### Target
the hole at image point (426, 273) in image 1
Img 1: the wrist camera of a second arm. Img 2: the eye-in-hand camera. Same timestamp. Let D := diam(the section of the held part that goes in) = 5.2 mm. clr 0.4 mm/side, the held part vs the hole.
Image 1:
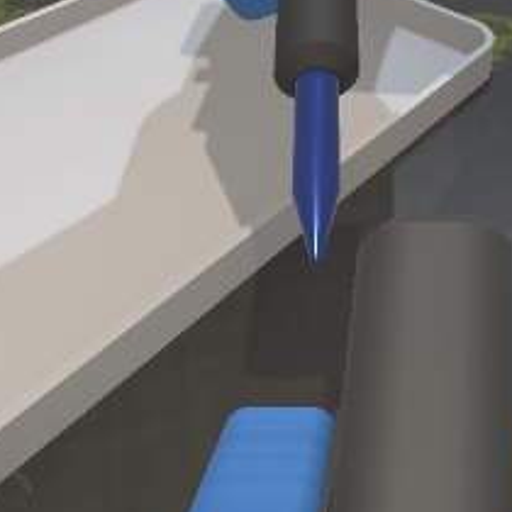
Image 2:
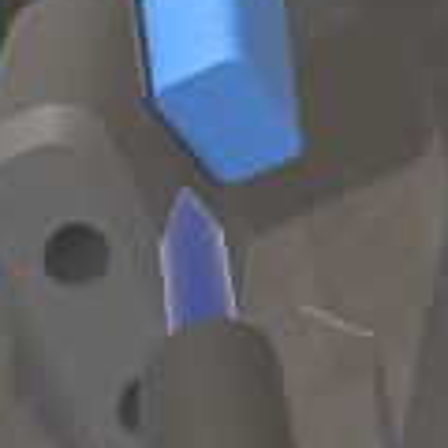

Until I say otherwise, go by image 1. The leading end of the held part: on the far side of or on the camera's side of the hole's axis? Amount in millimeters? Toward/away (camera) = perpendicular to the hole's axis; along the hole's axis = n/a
Camera's side, 0.7 mm
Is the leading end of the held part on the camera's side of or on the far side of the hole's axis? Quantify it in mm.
Camera's side, 0.7 mm
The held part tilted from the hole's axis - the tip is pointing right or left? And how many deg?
Right, 7 degrees
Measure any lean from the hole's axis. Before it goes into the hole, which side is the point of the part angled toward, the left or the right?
It's angled toward the right.
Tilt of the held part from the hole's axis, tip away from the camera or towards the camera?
Towards
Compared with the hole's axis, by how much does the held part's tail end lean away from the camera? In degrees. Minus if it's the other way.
4
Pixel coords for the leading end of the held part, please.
[316, 262]
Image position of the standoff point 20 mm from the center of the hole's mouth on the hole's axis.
[434, 104]
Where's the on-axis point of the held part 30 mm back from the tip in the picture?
[317, 37]
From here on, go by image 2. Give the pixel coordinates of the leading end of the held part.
[185, 191]
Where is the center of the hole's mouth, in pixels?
[76, 256]
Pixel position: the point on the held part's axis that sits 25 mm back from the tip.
[211, 391]
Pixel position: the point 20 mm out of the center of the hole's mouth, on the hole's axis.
[36, 421]
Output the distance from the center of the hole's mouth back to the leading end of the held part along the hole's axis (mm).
0.2 mm
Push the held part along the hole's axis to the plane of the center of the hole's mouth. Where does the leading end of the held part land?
[185, 190]
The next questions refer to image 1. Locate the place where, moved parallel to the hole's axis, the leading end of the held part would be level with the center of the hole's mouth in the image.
[315, 264]
